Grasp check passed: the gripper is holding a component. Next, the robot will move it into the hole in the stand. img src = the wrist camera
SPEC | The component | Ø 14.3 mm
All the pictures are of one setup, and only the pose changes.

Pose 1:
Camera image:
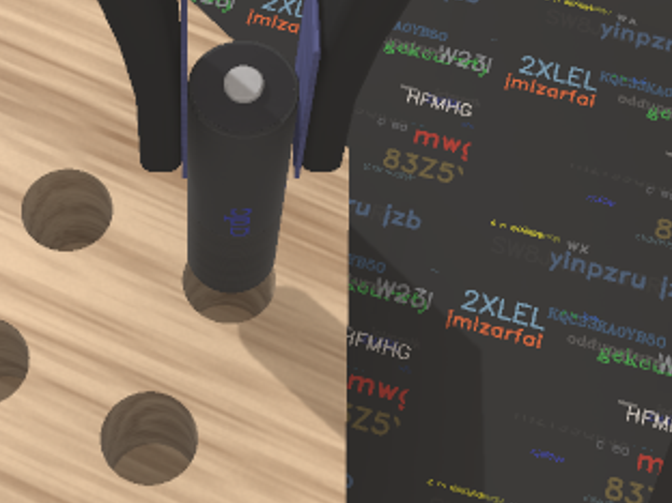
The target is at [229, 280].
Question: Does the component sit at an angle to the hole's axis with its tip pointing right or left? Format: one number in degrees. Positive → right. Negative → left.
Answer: 0

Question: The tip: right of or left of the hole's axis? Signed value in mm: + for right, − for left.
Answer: 0.0

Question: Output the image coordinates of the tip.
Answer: [231, 253]

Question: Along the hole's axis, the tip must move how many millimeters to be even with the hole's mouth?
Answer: 10.8 mm

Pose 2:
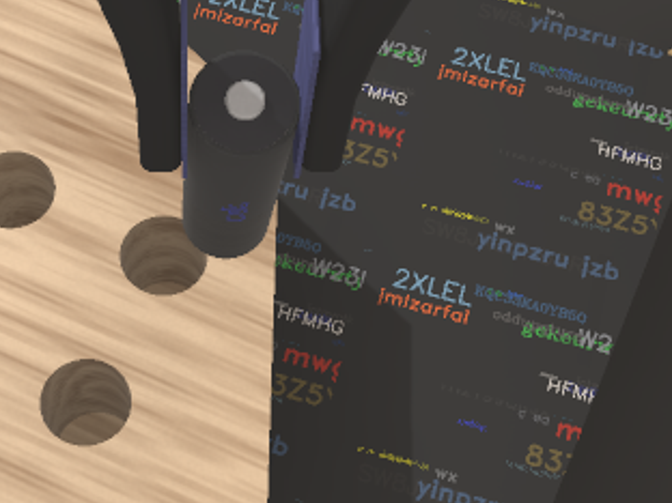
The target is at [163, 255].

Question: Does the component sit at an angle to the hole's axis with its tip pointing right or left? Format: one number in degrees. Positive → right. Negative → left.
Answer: -1

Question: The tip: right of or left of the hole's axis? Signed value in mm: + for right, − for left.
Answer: +10.5

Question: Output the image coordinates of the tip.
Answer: [225, 216]

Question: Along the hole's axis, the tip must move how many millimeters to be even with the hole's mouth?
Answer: 22.7 mm

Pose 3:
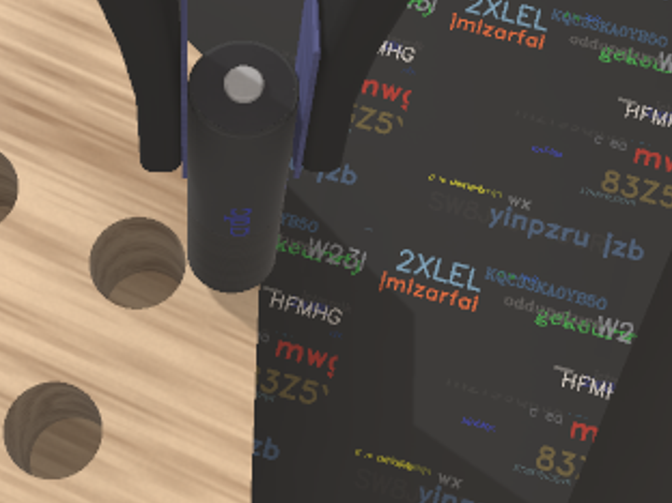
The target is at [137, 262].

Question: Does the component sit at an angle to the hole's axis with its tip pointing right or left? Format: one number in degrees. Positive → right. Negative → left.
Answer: -2

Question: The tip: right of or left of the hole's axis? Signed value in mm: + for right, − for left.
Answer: +15.3

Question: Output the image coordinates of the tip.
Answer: [231, 253]

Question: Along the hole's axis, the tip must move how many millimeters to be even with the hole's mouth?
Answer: 2.8 mm
